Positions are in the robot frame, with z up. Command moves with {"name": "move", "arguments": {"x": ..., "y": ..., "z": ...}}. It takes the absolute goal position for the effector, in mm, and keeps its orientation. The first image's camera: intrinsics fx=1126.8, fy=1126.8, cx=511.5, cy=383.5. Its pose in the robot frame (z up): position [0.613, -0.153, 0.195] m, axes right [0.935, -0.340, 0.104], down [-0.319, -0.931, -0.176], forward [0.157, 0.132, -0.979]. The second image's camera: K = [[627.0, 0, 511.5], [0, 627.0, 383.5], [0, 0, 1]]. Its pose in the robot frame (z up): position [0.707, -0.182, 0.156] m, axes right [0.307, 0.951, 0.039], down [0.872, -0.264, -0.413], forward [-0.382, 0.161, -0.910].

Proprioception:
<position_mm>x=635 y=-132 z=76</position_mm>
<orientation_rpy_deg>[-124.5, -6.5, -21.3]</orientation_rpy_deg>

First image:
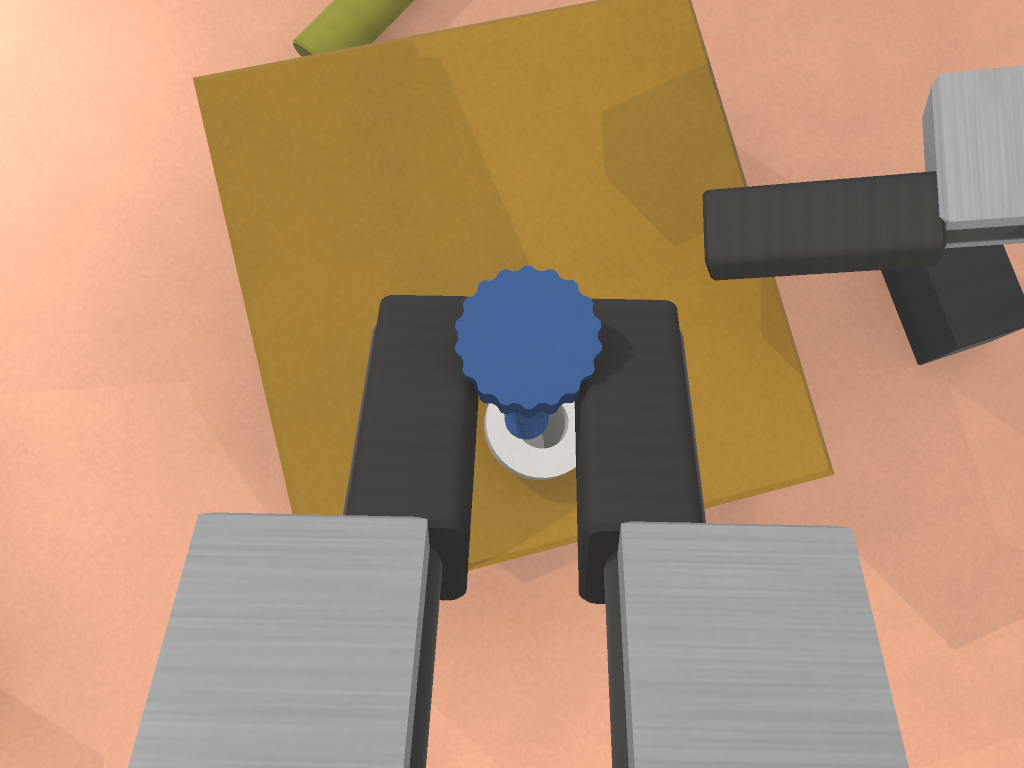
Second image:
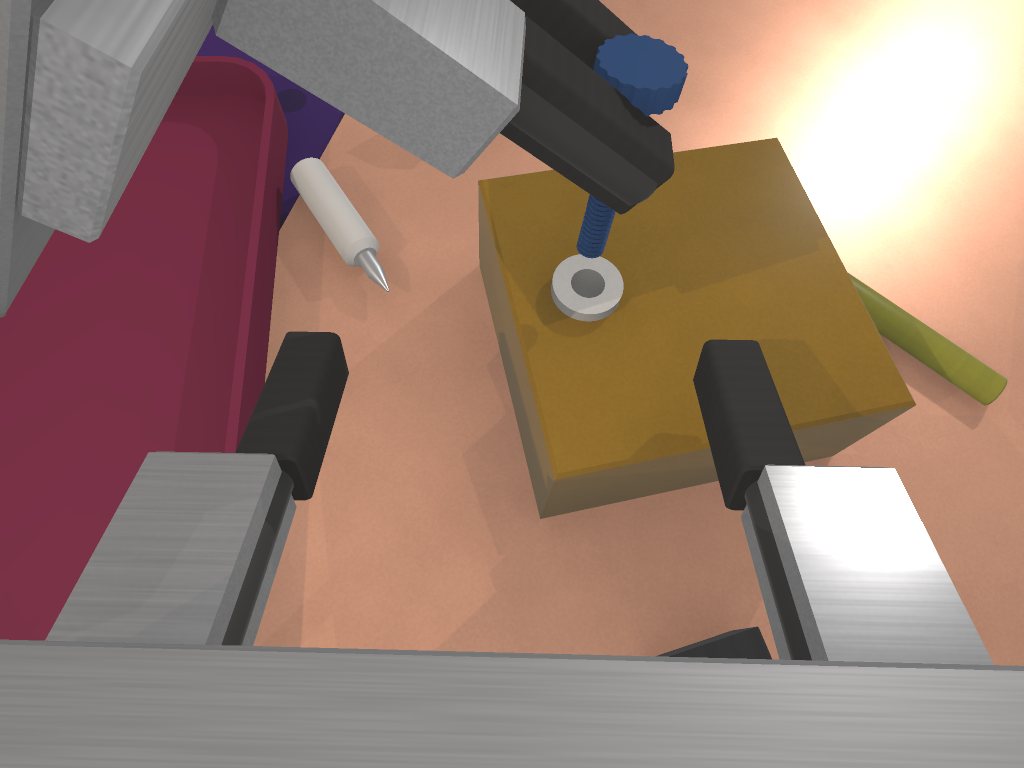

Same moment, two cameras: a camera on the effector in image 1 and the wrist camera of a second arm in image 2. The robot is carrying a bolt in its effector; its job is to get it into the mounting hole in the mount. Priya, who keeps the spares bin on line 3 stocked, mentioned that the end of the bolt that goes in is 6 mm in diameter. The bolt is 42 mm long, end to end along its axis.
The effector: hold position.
{"name": "move", "arguments": {"x": 635, "y": -132, "z": 76}}
